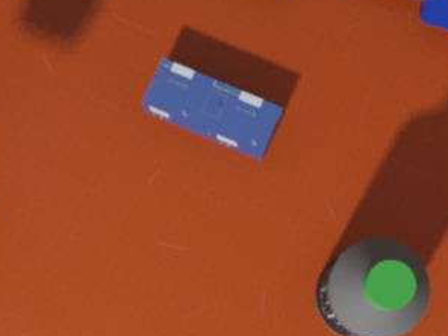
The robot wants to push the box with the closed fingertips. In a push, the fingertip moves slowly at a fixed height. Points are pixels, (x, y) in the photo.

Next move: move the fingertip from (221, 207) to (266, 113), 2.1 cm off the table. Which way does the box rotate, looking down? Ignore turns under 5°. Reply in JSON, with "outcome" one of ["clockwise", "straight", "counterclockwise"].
{"outcome": "counterclockwise"}
